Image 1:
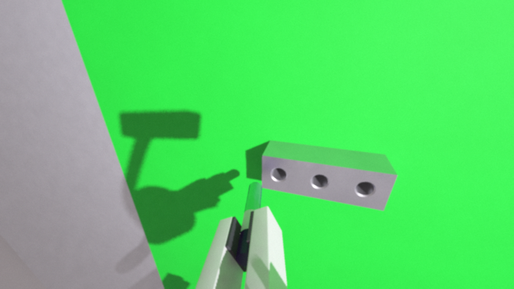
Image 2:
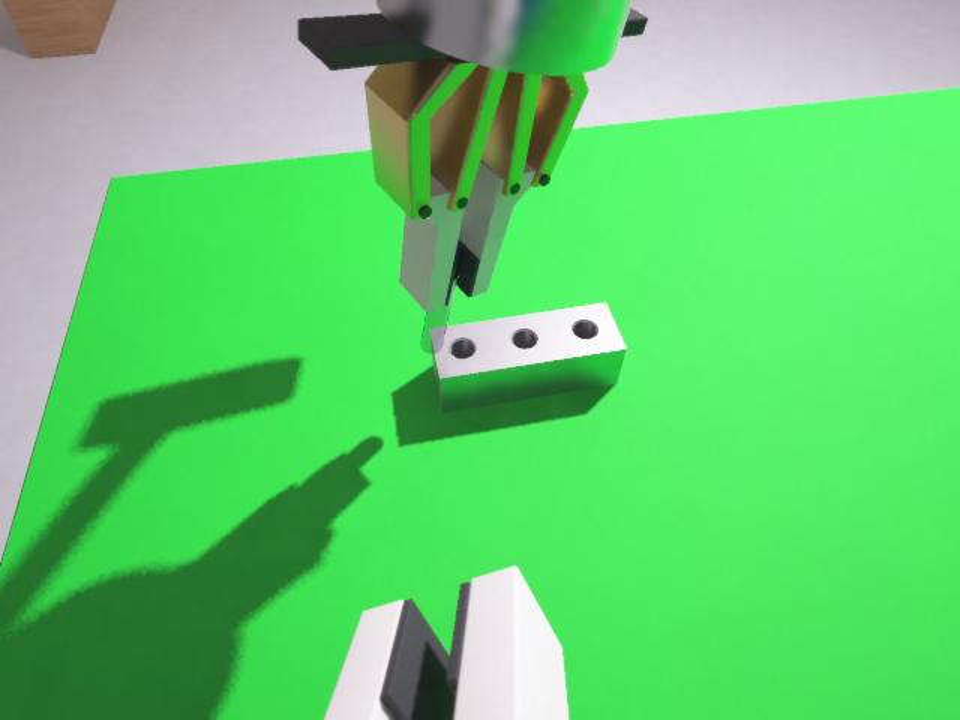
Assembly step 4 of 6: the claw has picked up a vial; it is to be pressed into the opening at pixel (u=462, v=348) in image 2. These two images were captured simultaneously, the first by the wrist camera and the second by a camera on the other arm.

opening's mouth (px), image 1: (278, 174)
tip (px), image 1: (255, 186)
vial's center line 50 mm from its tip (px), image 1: (247, 243)
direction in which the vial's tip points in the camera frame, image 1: [0.08, -0.42, 0.90]
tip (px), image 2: (431, 346)
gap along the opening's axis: 11.9 mm
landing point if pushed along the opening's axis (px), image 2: (432, 362)
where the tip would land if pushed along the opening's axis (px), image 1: (259, 177)

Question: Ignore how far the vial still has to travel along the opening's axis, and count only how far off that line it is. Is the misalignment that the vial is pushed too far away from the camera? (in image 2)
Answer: No

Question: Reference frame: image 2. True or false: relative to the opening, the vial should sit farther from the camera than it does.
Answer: True

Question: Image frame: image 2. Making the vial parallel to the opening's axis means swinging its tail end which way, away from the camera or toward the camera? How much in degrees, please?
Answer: toward, 3°

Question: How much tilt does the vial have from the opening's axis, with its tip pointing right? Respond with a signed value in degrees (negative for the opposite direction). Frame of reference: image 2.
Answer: -11

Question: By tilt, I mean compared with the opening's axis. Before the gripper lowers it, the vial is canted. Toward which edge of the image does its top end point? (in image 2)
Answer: Right
